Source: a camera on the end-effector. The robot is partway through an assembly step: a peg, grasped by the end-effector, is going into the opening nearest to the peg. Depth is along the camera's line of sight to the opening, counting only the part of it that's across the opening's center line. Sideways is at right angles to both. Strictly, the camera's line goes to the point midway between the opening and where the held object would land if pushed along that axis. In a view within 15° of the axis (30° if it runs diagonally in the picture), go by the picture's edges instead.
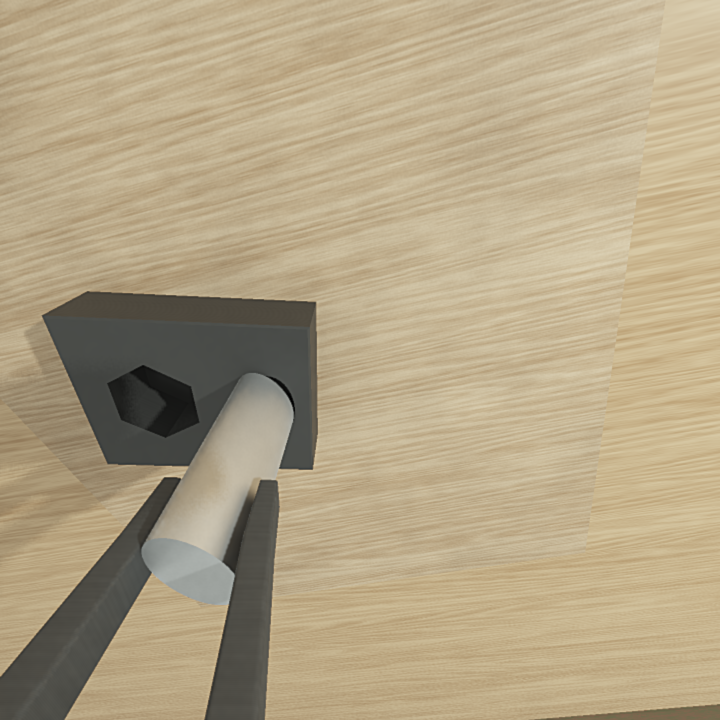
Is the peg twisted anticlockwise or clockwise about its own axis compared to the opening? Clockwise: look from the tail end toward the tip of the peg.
Anticlockwise
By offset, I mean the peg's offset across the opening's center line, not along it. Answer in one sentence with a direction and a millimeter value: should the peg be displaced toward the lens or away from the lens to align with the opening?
It should be displaced 2.2 mm away from the lens.
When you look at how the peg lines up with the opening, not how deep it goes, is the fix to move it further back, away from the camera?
Yes
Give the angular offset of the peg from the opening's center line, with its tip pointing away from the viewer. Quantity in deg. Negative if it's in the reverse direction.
-1
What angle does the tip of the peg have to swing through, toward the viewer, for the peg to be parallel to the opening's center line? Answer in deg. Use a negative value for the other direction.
-1
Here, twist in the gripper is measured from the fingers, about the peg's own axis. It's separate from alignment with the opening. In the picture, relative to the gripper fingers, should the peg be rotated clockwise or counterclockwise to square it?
It should be rotated clockwise.
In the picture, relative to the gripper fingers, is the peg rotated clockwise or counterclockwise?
It's rotated counterclockwise.
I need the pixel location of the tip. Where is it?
(266, 403)
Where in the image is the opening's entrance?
(270, 407)
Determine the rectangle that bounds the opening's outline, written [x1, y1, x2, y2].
[245, 376, 294, 435]
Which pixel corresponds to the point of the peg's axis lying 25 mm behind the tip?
(248, 444)
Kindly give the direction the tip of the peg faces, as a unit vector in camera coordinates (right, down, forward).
[0.03, -0.51, 0.86]
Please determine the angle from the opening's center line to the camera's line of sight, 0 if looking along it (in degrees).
41
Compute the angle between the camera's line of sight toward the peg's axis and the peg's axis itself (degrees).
41
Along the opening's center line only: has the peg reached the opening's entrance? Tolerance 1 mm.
Yes
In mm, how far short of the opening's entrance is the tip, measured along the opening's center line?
0.6 mm
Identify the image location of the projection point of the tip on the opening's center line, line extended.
(270, 408)
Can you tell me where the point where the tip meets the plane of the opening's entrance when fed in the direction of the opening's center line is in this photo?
(266, 402)
